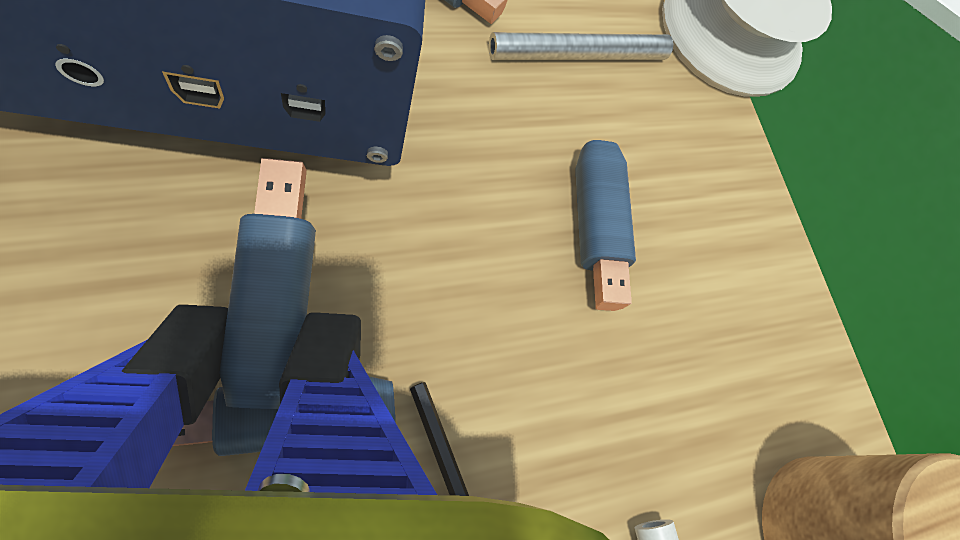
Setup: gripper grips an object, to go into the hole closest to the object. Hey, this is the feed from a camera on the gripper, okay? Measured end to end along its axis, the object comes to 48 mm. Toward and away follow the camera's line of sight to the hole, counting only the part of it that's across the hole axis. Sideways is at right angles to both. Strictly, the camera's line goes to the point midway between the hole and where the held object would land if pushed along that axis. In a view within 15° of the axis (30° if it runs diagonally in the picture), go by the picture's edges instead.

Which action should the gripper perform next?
Tilt the object's back end 2 deg to the left and 10 deg nearer to the camera, pivoting on its tip. Turn it 6 deg clockwise, as seen from its back end. Shift the object 2 mm to the right and 5 mm nearer to the camera. Then slide it straight in.
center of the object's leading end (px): [286, 165]
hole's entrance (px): [304, 108]
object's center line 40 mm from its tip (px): [262, 362]
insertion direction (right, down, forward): [0.03, -0.94, 0.34]
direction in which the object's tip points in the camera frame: [0.06, -0.98, 0.17]
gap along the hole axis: 11 mm
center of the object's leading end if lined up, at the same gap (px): [296, 155]
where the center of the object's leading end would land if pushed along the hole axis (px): [293, 120]
